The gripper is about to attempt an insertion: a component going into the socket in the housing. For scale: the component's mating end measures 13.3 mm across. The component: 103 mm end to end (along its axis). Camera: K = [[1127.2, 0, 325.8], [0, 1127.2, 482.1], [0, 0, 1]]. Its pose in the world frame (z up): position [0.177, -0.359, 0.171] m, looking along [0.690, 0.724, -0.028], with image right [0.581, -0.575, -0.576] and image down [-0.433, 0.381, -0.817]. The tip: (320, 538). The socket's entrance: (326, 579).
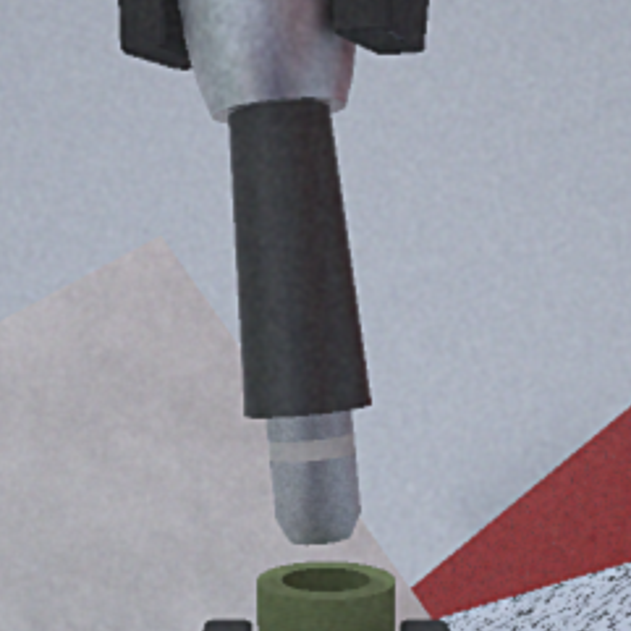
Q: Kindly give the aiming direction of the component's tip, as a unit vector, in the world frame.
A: [-0.27, 0.43, -0.86]
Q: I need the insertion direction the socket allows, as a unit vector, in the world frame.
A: [-0.29, 0.51, -0.81]
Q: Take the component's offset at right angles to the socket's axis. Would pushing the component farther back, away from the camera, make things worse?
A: Yes
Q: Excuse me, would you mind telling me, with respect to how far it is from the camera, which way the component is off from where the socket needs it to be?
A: Too far from the camera
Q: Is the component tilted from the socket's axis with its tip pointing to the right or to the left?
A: right
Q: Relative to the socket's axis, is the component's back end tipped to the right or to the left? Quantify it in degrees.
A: left, 5.4 degrees
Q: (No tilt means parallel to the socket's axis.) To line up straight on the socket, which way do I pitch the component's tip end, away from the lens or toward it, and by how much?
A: Away from the lens, 2.5°
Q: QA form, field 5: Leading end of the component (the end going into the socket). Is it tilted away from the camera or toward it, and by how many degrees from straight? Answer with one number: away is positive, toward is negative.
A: -2.5°
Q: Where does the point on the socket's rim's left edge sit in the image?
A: (281, 579)
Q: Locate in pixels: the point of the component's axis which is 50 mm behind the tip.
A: (288, 209)
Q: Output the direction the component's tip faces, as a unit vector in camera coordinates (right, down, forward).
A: [0.09, 0.98, 0.15]
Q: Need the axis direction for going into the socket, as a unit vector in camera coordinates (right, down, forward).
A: [0.00, 0.98, 0.19]
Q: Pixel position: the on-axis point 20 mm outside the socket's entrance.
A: (326, 450)
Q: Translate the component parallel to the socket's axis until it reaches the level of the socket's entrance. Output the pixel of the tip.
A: (320, 574)
